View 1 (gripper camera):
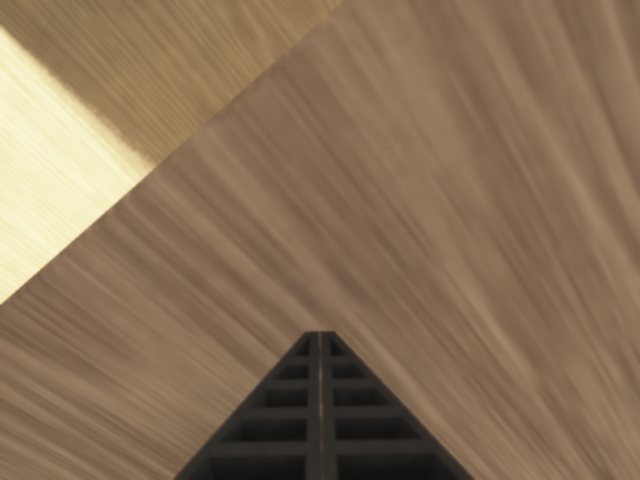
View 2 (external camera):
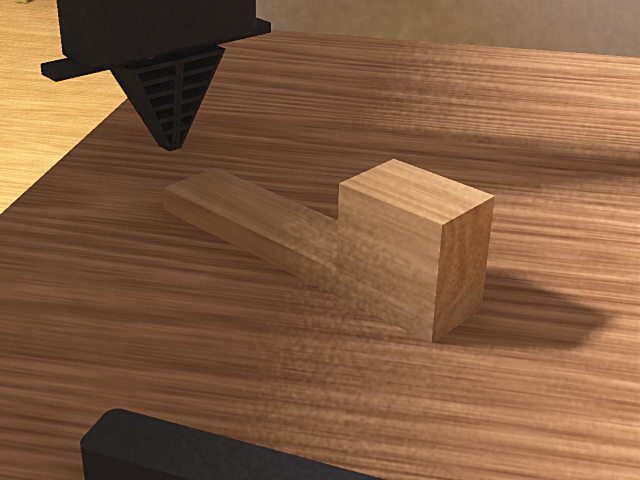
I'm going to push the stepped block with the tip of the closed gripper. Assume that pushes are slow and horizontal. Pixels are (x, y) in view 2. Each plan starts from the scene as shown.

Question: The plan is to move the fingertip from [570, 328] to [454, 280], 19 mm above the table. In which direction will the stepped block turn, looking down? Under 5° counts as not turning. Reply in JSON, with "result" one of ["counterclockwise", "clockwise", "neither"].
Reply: {"result": "neither"}

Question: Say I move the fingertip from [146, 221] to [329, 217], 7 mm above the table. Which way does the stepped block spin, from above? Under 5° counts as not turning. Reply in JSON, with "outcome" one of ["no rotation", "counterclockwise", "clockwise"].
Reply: {"outcome": "clockwise"}

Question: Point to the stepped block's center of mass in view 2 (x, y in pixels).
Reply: [358, 239]

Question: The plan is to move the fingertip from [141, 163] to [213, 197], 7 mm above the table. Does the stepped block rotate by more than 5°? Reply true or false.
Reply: false

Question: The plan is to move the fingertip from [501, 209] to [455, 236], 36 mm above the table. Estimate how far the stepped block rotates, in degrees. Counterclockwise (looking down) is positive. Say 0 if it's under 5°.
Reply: -17

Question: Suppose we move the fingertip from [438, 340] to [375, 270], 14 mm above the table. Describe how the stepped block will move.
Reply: It slides, and turns counterclockwise by about 5° (seen from above).

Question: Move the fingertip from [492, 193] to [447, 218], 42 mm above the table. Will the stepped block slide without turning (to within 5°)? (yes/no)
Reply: no

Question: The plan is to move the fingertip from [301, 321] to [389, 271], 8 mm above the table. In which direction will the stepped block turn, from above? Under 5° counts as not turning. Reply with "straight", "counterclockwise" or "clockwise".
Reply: counterclockwise

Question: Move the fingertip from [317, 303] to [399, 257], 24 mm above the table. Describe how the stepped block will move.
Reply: It slides, and turns counterclockwise by about 15° (seen from above).
